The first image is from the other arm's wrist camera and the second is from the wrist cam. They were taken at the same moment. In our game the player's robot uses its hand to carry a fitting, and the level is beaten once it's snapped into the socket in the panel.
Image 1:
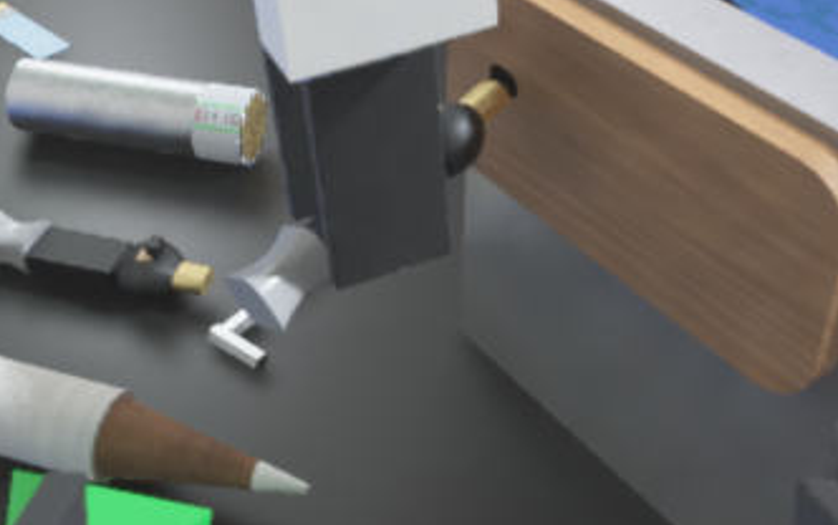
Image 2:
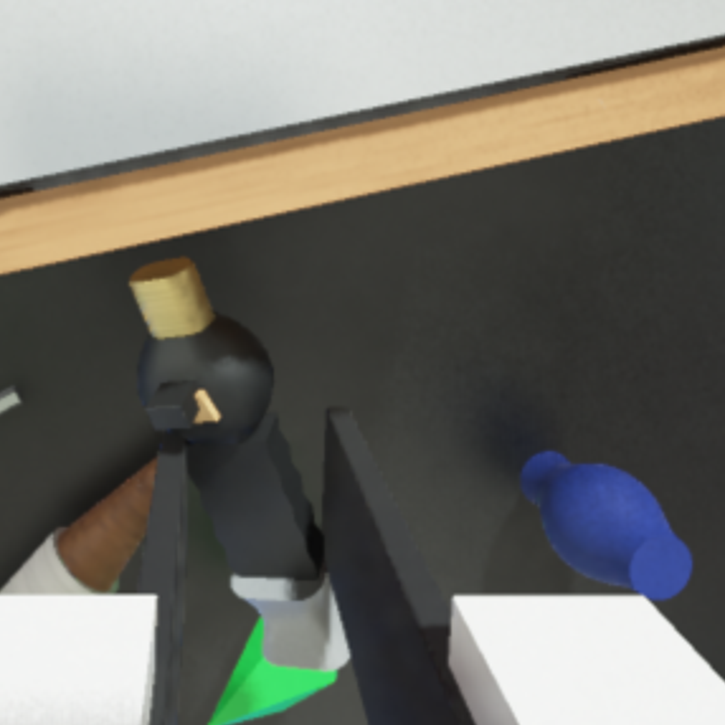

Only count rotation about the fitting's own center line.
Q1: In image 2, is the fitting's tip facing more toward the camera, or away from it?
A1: Toward

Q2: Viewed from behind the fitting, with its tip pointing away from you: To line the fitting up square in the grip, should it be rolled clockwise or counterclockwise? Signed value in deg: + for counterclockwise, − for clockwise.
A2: -21

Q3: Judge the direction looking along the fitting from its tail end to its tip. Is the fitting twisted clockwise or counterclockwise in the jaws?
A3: Counterclockwise

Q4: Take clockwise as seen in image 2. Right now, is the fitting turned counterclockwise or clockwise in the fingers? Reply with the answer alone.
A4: Clockwise

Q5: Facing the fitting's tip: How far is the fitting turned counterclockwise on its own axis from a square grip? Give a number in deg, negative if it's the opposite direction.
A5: -21
